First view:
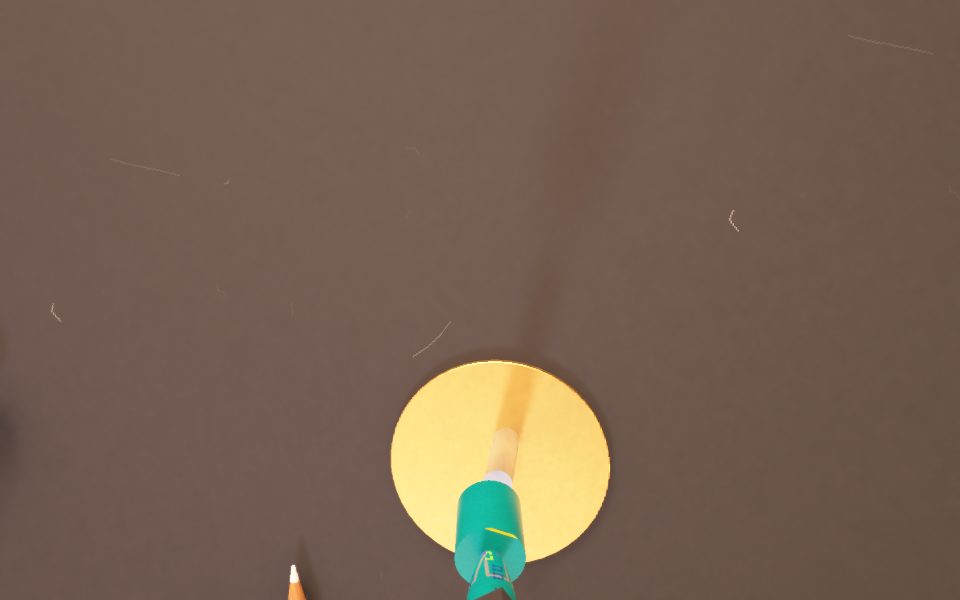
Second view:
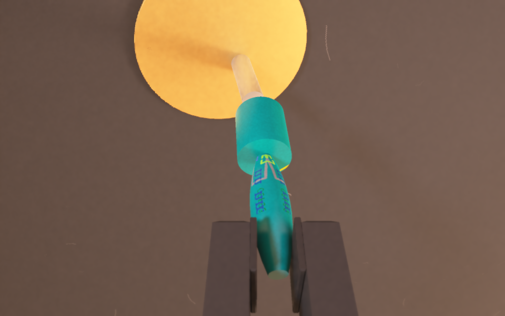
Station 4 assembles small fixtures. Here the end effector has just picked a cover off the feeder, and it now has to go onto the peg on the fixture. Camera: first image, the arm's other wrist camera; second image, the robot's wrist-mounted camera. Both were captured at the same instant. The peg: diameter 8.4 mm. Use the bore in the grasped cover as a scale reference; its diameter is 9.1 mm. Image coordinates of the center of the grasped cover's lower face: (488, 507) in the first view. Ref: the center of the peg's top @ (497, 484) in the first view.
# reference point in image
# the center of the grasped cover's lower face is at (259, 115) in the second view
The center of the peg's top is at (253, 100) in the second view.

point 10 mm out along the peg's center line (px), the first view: (494, 501)
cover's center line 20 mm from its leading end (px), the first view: (490, 555)
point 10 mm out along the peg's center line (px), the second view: (258, 116)
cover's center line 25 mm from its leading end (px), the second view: (265, 168)
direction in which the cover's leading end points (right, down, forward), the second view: [-0.07, -0.72, 0.69]
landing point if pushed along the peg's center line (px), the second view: (253, 97)
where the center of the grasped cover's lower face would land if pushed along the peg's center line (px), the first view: (493, 486)
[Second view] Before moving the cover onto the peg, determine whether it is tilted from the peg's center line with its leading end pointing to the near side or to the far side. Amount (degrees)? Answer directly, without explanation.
2 degrees to the near side
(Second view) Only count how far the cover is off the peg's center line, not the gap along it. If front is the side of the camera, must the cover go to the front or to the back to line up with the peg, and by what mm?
To the back, 1.5 mm.
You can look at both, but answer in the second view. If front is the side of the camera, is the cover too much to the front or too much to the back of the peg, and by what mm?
Too much to the front, 1.5 mm.
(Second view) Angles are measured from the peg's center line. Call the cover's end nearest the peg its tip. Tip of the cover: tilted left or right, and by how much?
Right by 8°
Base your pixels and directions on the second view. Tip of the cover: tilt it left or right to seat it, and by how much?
Left by 8°
